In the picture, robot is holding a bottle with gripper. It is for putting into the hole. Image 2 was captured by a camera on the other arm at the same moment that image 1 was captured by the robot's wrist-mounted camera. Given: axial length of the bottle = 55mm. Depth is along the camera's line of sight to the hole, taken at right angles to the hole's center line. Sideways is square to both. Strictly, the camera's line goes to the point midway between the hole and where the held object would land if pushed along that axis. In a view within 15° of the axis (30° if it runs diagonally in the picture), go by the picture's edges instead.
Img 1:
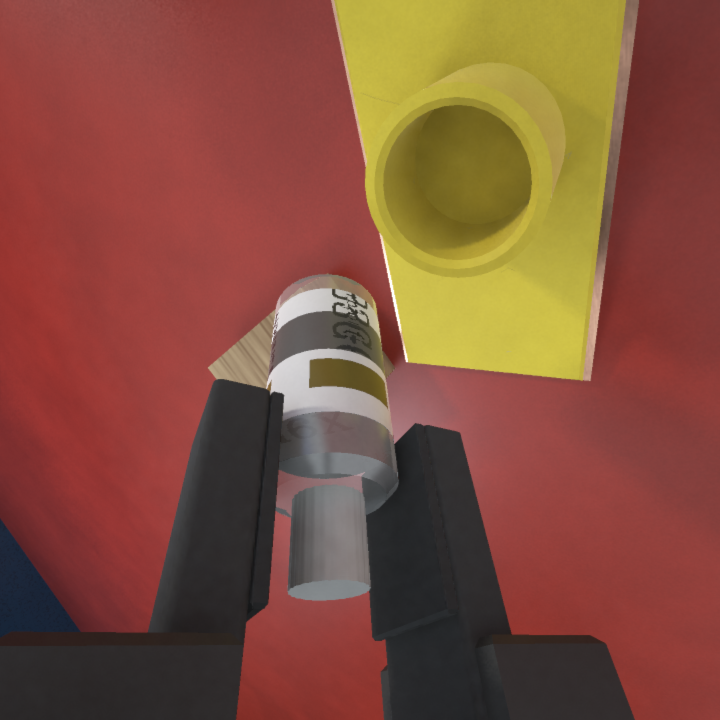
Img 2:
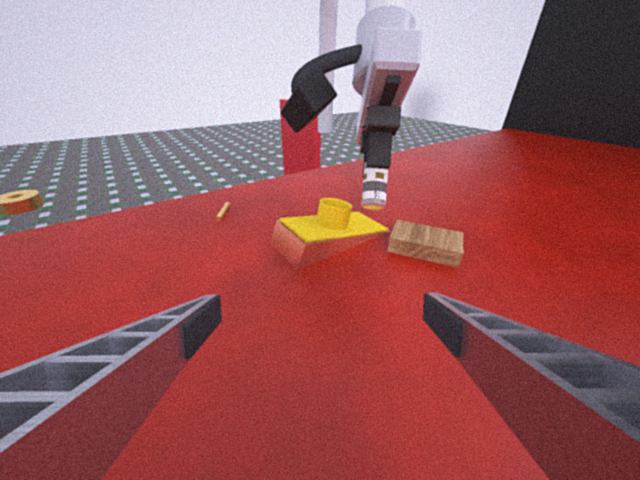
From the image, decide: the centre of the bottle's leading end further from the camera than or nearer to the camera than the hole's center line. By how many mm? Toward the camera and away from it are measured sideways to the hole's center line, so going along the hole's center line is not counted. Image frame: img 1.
further, 34.2 mm
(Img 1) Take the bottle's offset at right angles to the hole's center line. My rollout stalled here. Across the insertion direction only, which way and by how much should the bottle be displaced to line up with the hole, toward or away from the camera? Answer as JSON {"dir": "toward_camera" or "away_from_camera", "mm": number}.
{"dir": "toward_camera", "mm": 34.2}
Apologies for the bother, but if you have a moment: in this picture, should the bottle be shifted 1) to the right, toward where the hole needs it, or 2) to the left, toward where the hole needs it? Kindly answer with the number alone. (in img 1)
1
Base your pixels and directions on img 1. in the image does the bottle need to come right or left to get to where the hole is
right
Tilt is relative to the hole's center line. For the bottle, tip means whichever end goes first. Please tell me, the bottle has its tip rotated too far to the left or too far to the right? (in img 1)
Too far to the left.
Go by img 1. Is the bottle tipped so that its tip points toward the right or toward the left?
Its tip points toward the left.
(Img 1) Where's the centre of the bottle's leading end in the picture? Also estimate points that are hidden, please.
[326, 309]
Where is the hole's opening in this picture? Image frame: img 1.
[449, 193]
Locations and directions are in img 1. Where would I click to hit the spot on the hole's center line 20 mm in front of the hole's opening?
[407, 245]
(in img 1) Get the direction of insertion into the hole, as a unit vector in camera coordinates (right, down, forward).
[0.43, -0.61, 0.67]
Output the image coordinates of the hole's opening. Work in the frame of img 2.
[336, 203]
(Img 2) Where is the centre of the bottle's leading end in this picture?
[373, 207]
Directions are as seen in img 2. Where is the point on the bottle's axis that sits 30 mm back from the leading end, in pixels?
[375, 175]
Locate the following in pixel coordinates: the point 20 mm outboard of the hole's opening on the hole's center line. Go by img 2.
[340, 182]
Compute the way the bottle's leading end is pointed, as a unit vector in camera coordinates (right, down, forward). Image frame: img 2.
[-0.08, 0.99, -0.06]
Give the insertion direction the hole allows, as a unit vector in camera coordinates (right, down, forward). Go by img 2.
[-0.18, 0.89, 0.42]
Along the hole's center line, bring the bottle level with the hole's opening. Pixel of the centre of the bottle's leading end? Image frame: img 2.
[371, 213]
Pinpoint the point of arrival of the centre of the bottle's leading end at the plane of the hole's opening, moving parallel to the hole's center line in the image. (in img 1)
[337, 296]
